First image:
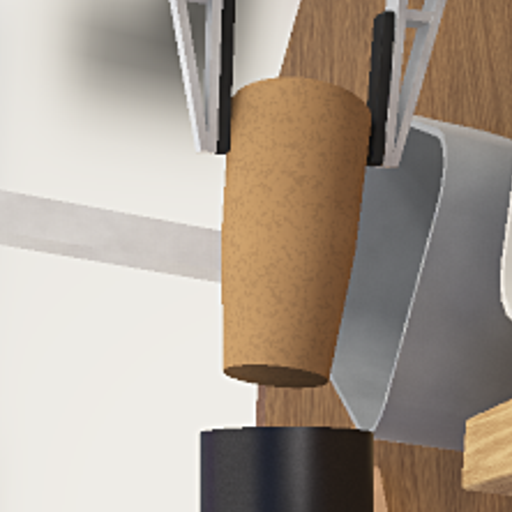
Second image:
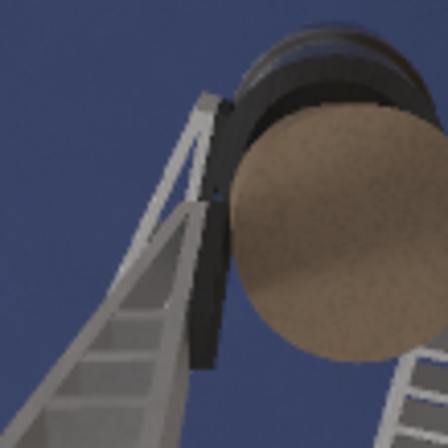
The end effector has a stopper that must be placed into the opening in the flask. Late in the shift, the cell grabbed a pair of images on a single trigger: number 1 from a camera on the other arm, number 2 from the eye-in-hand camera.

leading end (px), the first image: (275, 376)
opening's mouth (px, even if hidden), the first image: (286, 433)
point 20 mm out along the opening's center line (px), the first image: (286, 317)
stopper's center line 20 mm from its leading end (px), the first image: (286, 262)
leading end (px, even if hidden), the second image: (315, 193)
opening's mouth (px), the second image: (333, 172)
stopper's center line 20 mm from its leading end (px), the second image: (333, 208)
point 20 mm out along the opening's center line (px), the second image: (334, 191)
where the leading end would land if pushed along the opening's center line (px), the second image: (316, 184)
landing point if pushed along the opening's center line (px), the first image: (275, 432)
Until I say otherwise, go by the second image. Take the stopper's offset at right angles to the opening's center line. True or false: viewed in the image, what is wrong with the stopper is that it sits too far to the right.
False
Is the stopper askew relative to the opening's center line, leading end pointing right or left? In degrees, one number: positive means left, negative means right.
6
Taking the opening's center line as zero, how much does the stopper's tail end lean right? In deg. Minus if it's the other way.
6
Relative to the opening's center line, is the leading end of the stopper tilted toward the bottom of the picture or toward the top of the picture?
down
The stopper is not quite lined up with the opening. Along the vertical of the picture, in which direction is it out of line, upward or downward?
Downward
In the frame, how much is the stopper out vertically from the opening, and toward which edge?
1.6 mm, toward the bottom edge
